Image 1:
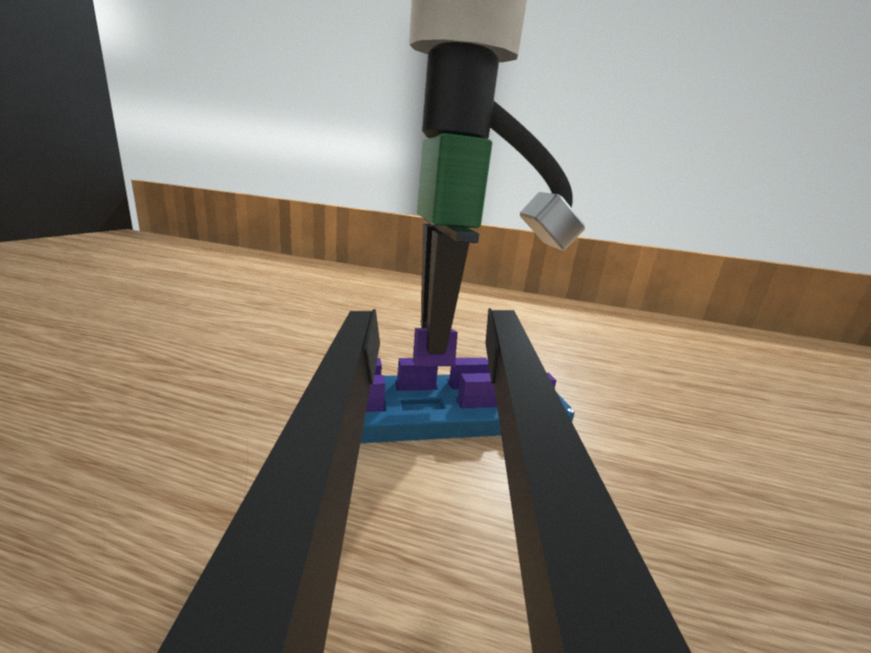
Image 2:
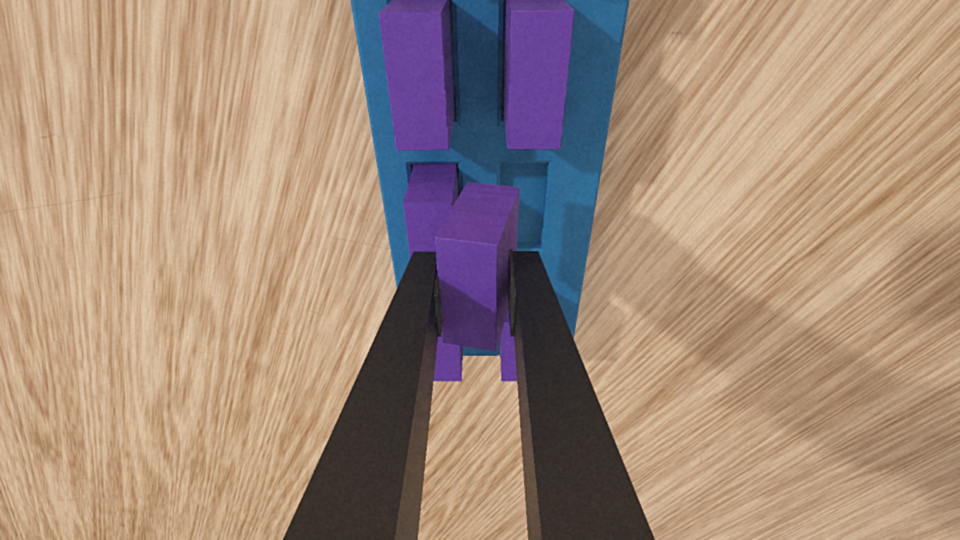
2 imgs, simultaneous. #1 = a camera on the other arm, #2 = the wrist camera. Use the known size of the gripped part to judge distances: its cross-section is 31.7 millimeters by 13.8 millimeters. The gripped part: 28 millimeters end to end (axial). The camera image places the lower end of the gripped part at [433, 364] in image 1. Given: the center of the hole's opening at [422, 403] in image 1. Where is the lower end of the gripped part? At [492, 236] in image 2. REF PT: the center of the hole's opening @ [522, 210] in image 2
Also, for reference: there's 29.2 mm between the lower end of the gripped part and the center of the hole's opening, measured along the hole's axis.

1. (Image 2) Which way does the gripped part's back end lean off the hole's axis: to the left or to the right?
left
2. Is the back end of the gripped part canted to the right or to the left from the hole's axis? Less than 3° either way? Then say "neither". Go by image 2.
left
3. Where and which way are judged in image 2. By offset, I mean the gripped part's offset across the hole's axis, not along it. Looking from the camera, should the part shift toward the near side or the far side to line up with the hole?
Far side
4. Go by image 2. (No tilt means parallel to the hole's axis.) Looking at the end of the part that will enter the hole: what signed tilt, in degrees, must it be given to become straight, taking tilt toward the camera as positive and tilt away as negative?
3°
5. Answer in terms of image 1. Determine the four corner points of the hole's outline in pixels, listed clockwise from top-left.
[400, 398], [440, 397], [444, 408], [402, 409]
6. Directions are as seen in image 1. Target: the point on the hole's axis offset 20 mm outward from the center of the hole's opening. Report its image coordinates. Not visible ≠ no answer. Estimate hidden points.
[424, 381]
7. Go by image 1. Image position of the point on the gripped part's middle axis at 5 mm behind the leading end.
[434, 358]
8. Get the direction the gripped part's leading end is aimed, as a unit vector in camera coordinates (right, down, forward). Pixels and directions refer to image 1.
[-0.07, 0.99, 0.14]
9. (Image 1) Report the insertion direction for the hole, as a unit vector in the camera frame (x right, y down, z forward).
[-0.10, 0.93, 0.36]
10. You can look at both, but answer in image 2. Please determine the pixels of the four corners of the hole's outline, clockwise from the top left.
[500, 164], [549, 164], [541, 250], [498, 250]
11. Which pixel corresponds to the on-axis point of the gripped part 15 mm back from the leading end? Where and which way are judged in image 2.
[480, 267]
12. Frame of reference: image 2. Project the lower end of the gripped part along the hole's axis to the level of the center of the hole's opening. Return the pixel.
[491, 187]
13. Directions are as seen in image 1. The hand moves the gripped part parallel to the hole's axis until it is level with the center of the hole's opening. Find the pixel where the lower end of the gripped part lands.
[430, 395]
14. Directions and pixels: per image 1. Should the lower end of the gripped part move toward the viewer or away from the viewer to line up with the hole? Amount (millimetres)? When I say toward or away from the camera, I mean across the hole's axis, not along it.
12 mm toward
